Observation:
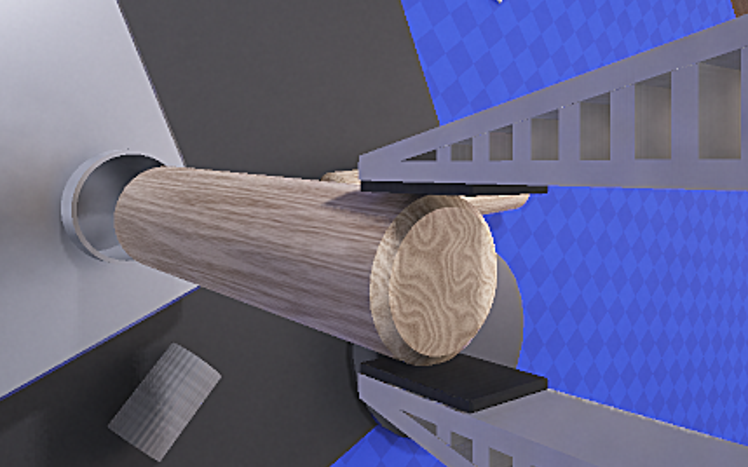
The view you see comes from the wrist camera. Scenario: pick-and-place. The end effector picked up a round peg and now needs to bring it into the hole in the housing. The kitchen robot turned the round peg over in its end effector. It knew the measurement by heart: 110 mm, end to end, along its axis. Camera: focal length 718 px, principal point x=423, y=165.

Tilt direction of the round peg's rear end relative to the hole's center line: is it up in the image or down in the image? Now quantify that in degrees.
Down, 2°
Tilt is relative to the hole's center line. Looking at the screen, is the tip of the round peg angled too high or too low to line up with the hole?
Too high
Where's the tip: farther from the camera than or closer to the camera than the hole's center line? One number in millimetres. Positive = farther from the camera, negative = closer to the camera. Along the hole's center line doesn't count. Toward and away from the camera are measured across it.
2.5
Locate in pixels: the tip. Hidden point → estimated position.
x=163, y=216
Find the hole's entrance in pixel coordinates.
x=133, y=207
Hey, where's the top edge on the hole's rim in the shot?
x=142, y=154
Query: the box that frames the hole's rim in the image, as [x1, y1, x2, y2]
[76, 154, 184, 260]
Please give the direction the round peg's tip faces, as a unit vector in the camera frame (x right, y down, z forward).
[-0.67, -0.04, 0.74]
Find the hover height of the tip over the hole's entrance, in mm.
15.6 mm
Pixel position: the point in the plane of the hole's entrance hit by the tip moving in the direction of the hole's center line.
x=141, y=213
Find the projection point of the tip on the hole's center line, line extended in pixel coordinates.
x=155, y=209
